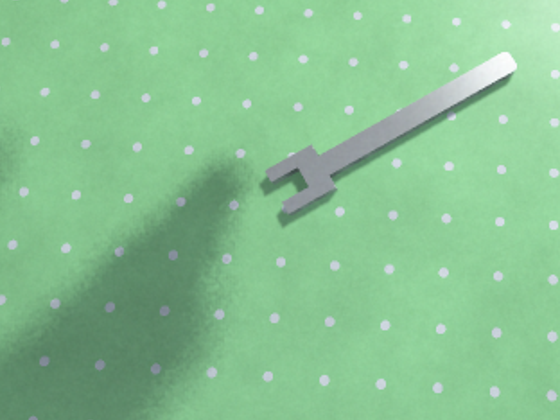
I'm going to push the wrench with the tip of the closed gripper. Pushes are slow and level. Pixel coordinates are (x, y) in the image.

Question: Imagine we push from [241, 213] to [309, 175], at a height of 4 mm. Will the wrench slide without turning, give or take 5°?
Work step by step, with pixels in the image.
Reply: In the image, it goes mostly right.
The center of mass is at [387, 131].
The push's line passes through the center of mass.
Pushing right, through the center of mass, slides it with almost no turn.
Answer: Yes.
